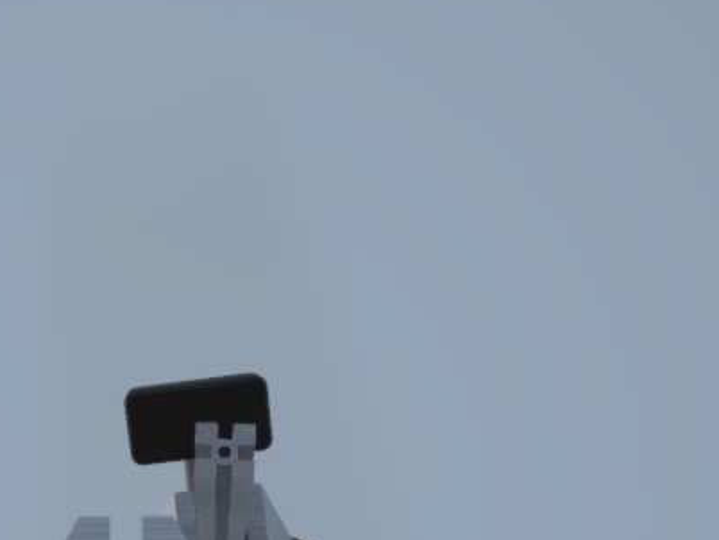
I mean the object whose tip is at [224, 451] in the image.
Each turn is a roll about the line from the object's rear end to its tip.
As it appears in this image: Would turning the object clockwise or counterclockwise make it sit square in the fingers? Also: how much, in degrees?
Counterclockwise, 9°
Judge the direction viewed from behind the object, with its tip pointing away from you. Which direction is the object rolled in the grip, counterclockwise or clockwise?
Counterclockwise
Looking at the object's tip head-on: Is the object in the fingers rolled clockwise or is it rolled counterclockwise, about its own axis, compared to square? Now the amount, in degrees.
Clockwise, 9°
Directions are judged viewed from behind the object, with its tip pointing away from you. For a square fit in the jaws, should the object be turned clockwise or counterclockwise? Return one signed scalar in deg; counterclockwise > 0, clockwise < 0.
-9
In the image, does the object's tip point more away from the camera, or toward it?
Toward
